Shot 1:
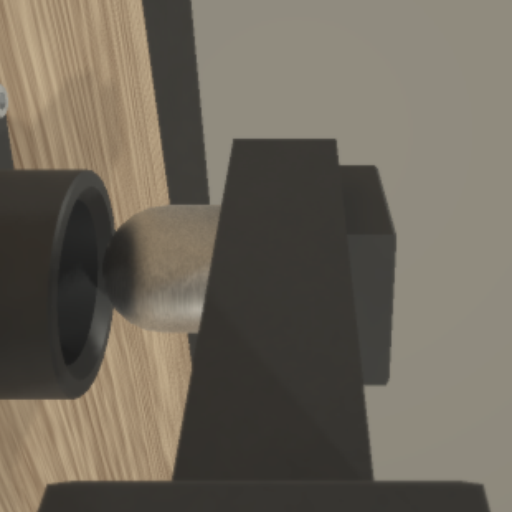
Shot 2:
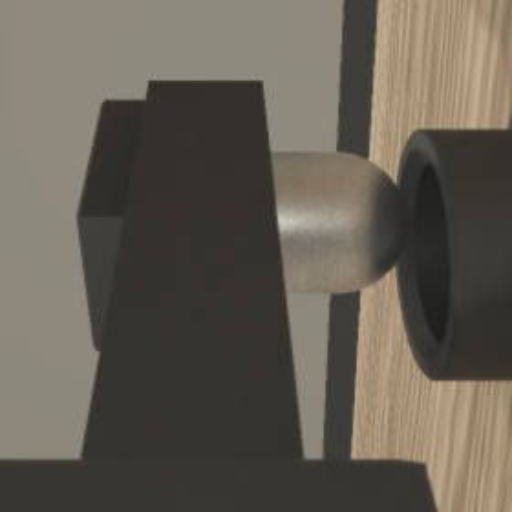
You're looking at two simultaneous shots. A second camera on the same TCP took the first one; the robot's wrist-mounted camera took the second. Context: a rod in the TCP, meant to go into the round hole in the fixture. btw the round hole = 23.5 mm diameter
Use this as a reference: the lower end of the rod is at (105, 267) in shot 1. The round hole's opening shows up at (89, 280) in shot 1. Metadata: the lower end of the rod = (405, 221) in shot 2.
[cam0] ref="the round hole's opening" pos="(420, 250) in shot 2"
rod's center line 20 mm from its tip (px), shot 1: (236, 267)
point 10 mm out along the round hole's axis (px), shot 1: (157, 280)
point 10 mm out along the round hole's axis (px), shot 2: (344, 250)
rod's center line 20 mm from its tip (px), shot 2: (259, 221)
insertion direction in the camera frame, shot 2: [1.00, 0.00, 0.00]
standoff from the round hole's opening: 1.1 mm
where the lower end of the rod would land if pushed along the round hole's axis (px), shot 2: (413, 221)
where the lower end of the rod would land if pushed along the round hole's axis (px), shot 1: (98, 267)
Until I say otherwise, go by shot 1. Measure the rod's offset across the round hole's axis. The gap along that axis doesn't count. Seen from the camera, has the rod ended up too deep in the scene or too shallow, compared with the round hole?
Too deep
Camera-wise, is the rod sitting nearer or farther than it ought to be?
farther
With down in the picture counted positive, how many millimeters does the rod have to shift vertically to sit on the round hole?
1.9 mm
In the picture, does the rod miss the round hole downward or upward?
It misses upward in the picture.
